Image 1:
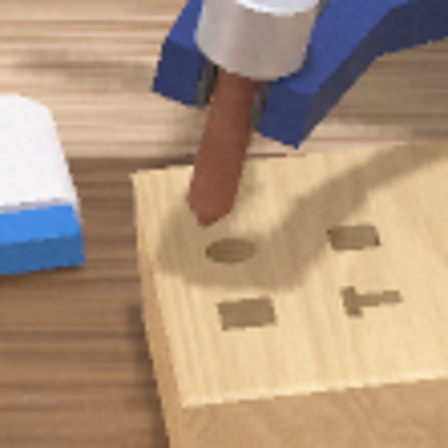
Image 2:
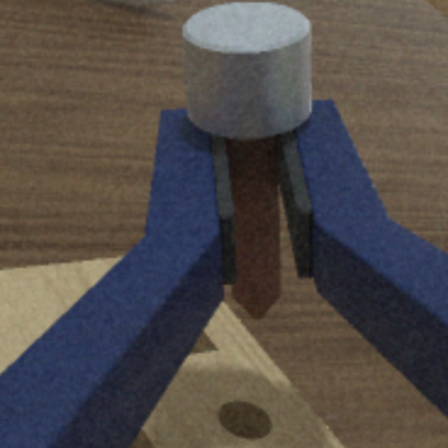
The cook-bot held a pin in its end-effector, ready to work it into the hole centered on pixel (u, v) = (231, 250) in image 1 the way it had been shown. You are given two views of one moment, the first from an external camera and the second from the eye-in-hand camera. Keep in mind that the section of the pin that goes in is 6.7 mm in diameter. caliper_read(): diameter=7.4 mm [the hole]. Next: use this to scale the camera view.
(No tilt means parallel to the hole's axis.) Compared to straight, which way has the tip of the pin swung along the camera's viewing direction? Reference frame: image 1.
Away from the camera

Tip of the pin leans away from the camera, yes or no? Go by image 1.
Yes

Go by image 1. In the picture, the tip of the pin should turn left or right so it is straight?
right

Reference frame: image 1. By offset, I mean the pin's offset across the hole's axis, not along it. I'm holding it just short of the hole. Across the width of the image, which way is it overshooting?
To the left.

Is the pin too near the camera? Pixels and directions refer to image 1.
Yes

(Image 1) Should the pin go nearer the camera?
No
